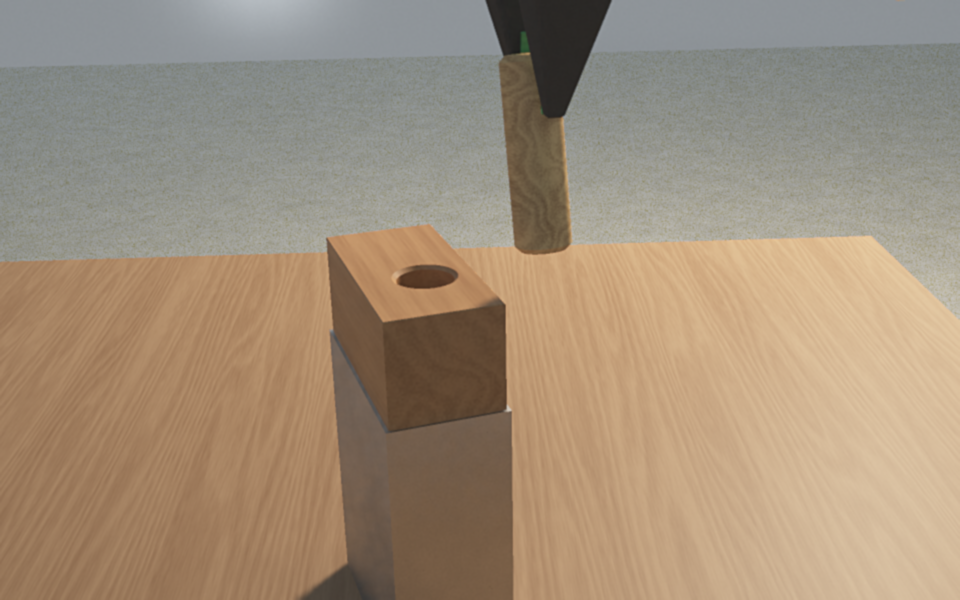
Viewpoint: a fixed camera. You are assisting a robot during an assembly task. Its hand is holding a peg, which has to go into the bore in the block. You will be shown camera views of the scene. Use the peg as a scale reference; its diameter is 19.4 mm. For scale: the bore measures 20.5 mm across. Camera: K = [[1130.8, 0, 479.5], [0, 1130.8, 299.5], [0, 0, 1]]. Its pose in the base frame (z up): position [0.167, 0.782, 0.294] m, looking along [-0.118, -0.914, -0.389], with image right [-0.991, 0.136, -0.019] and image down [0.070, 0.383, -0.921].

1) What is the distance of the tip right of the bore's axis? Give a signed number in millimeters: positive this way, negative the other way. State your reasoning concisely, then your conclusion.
Tip at (543, 249), bore at (425, 276)
Gap along the axis ≈ 12.7 mm
Pushed straight in, it lands at (543, 285)
Its miss has a component of 118.4 px right
Scale that way ≈ 2.92 px/mm
Offset = 118.4 / 2.92 = 40.5 mm
Answer: +40.5

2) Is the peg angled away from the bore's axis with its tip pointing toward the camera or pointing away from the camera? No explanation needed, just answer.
toward

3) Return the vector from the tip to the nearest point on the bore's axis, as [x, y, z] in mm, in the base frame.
[38.8, -15.3, 0.0]

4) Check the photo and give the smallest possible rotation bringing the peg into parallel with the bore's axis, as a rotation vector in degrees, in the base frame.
[-10, -3, 0]

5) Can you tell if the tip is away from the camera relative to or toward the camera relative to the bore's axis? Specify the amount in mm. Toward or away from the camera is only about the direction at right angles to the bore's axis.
10.1 mm toward

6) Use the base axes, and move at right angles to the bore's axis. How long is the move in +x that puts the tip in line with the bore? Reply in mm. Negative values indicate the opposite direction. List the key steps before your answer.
Move right ≈ -40.5 mm, along [-0.99, 0.13, 0.00]
Move away from the camera ≈ 10.1 mm, along [-0.13, -0.99, 0.00]
x: -40.5 × -0.99 + 10.1 × -0.13 = 38.8 mm
Answer: +38.8

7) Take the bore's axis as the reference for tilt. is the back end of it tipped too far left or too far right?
left

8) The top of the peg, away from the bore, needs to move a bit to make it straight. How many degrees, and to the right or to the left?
4° to the right
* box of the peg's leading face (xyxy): [520, 245, 566, 254]
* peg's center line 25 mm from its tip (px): (537, 175)
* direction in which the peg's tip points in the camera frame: [0.09, 0.97, 0.23]
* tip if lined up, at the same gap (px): (423, 241)
